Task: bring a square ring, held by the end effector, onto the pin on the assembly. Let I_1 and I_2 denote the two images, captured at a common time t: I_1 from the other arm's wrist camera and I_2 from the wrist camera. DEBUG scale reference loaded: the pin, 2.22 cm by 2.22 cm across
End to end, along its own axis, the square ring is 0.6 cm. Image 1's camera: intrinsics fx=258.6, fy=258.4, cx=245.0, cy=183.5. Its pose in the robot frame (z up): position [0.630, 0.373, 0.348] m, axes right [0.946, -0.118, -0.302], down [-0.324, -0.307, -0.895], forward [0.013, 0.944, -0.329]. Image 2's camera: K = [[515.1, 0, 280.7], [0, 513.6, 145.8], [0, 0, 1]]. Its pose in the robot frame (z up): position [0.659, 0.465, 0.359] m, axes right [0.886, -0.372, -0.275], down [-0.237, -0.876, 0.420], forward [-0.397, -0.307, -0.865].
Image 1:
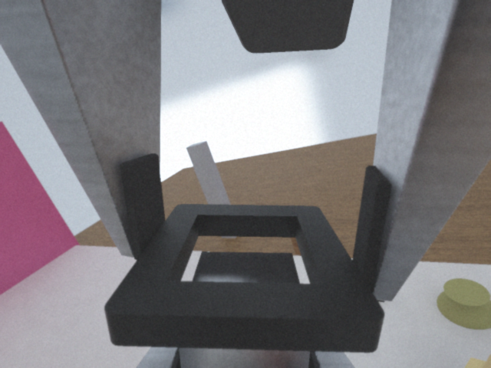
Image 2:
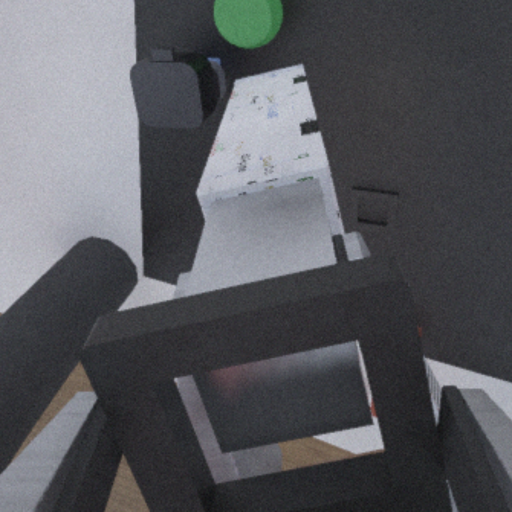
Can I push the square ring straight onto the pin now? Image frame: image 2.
Yes. It's lined up and straight, so slide it straight on.
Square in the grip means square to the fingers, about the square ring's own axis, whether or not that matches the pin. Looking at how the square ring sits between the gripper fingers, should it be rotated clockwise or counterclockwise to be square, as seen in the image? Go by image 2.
Clockwise
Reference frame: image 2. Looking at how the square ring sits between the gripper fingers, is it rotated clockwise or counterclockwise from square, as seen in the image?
Counterclockwise
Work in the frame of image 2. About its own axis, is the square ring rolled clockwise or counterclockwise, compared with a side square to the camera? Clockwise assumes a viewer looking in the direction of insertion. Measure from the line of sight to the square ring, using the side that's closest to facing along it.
counterclockwise
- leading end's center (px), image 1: (245, 266)
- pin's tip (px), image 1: (245, 282)
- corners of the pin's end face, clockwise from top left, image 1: (201, 251), (292, 252), (312, 329), (176, 326)
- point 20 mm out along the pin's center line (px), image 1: (245, 190)
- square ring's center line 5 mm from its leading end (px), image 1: (245, 244)
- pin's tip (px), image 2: (278, 379)
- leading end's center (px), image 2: (278, 401)
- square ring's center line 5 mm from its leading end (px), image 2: (278, 435)
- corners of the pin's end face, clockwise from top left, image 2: (175, 330), (342, 294), (374, 424), (221, 453)
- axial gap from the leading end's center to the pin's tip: 3.9 mm
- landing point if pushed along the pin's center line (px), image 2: (278, 379)
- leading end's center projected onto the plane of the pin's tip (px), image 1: (245, 282)
